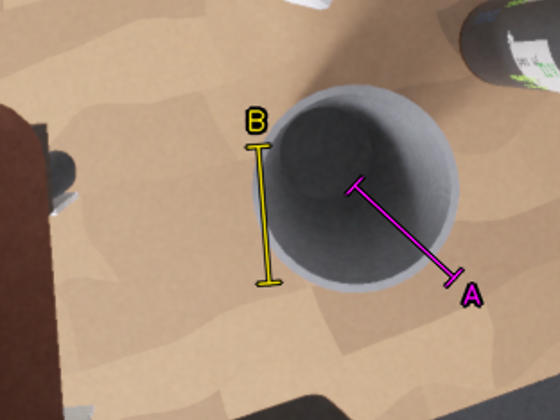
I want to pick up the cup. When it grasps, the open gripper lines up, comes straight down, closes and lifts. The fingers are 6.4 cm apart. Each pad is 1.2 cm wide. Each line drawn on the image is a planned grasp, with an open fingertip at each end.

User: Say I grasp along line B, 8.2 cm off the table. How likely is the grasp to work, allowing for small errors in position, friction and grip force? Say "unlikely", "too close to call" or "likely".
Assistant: unlikely
